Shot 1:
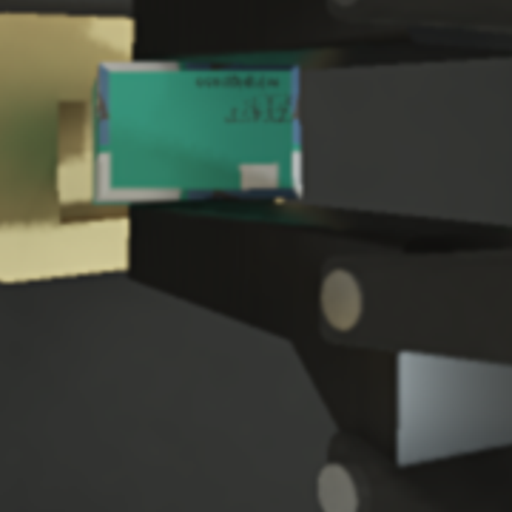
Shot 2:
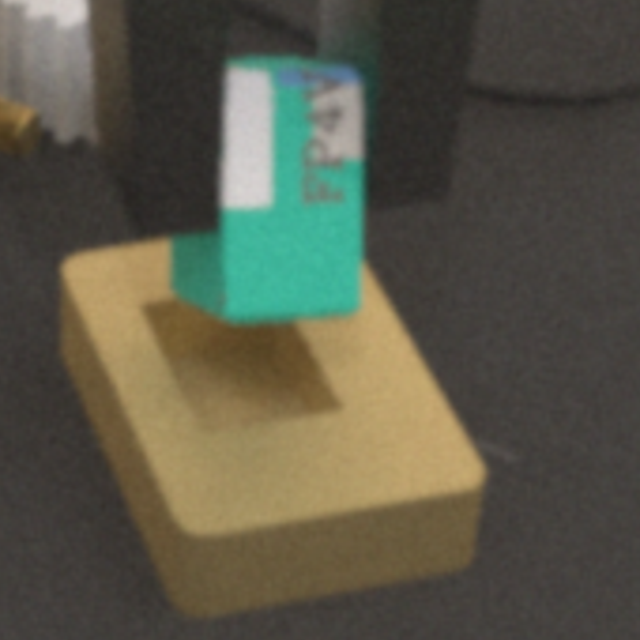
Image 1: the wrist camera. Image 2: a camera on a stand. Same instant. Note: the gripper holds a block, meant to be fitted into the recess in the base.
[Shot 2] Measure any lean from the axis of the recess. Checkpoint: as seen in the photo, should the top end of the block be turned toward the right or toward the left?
right
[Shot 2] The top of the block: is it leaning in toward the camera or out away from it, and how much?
Out away from the camera, 30 degrees
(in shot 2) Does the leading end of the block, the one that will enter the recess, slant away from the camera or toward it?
toward
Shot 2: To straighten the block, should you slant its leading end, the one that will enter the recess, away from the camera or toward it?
away
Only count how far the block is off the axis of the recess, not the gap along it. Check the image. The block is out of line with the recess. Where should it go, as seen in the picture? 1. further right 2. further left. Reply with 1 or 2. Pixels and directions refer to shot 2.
2
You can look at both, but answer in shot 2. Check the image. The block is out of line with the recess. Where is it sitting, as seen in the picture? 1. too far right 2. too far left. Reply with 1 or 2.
1
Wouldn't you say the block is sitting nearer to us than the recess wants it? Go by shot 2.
Yes
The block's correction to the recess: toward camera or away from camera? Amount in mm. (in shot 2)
Away from camera, 0.9 mm.
